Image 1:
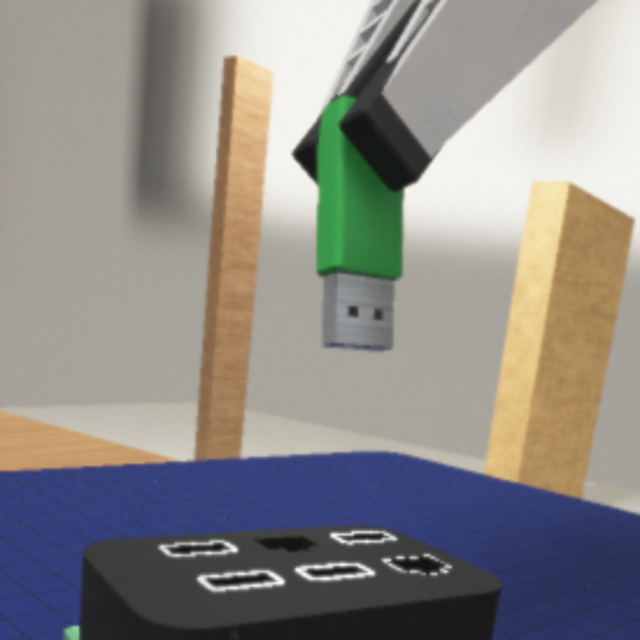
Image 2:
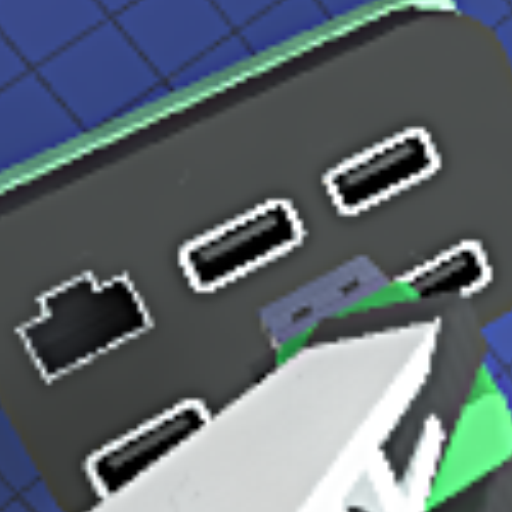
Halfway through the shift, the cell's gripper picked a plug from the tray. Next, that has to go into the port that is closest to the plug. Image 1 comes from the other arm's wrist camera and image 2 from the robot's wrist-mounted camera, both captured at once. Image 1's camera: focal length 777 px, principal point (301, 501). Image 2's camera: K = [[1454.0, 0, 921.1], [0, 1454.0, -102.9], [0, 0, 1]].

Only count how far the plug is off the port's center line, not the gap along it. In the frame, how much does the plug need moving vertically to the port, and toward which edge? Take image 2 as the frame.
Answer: 1.6 mm, toward the bottom edge

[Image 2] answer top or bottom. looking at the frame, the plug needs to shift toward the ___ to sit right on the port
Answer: bottom

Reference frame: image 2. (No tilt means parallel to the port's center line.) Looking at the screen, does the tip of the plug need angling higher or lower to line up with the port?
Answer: Lower

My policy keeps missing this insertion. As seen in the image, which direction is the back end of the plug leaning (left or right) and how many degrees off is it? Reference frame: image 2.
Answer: Right, 4 degrees

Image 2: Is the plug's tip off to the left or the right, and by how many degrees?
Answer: The left, 4°

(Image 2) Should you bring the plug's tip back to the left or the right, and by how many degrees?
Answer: The right, 4°

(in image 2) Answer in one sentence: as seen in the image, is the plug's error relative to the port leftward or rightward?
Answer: Its error is rightward.

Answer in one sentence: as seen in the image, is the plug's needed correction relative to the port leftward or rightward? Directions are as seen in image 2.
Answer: Its needed correction is leftward.
